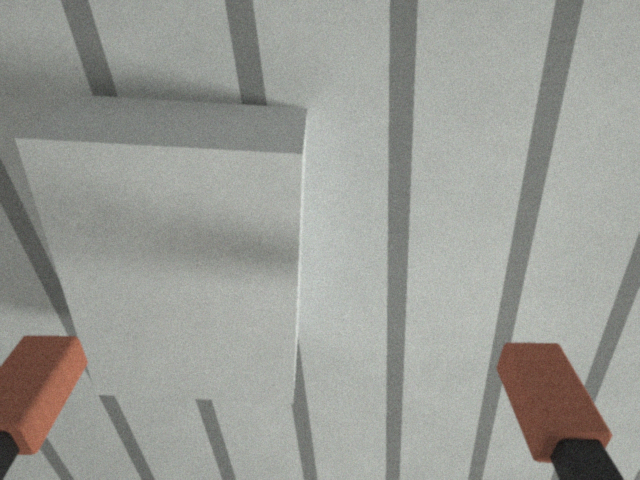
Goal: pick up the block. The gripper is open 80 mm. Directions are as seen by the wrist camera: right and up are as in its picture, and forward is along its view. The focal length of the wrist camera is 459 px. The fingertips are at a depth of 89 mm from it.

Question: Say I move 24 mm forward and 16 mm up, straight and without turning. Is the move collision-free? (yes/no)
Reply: no

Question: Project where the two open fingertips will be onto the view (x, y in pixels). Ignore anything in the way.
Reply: (136, 262) and (461, 266)

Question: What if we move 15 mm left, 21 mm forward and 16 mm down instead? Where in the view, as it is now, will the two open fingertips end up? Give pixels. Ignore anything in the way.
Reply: (66, 394) and (402, 399)
